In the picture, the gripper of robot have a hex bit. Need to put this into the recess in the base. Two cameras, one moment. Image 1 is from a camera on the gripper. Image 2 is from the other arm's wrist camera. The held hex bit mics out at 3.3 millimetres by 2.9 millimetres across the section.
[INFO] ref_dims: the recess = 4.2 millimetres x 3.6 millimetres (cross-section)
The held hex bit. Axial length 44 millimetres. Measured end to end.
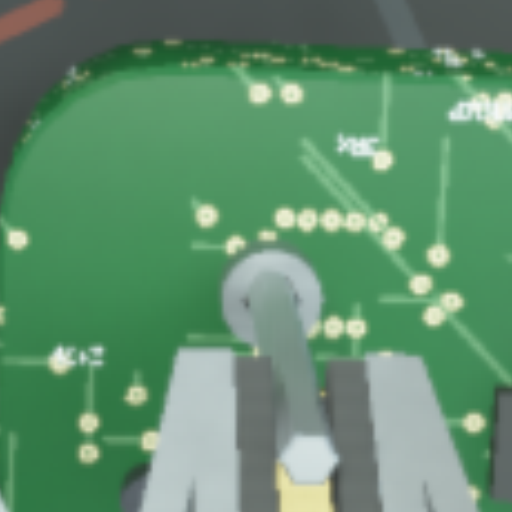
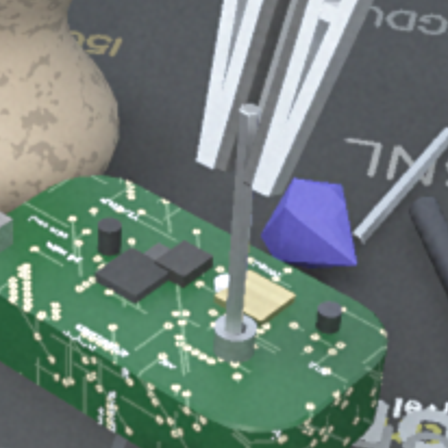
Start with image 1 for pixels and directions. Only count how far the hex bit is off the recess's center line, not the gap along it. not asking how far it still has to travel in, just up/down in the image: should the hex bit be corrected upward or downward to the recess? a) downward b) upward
a
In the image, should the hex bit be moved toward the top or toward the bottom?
Bottom
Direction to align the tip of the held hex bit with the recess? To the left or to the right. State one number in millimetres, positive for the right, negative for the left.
0.2
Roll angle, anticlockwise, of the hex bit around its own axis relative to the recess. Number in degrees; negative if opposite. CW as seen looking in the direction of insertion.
1
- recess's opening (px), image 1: (271,300)
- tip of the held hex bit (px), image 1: (269,289)
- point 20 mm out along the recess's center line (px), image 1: (287,368)
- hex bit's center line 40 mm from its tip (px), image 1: (304,441)
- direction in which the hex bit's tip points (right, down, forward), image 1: [-0.01, -0.22, 0.98]
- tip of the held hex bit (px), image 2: (233,329)
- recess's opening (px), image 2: (235,327)
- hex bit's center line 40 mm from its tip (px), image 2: (248,131)
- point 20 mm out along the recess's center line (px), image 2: (242,232)
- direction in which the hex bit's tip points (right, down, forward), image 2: [-0.01, 0.72, 0.69]
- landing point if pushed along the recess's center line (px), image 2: (233,330)
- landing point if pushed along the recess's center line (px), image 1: (269,289)
